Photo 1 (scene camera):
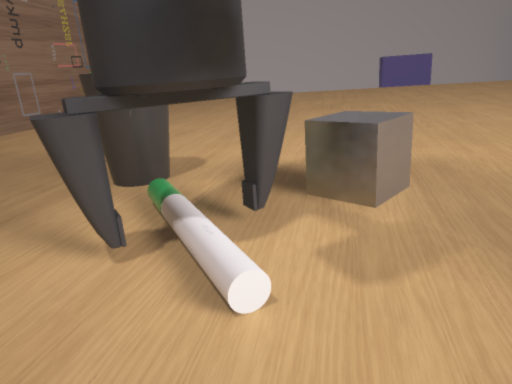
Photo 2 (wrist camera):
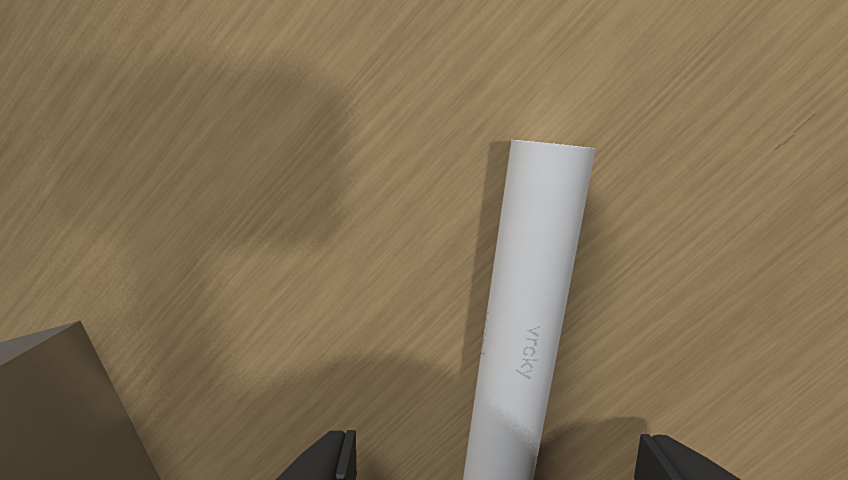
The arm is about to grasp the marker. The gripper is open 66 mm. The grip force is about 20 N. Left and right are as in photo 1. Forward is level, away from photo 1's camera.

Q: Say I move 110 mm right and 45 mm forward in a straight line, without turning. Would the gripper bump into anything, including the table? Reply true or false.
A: true
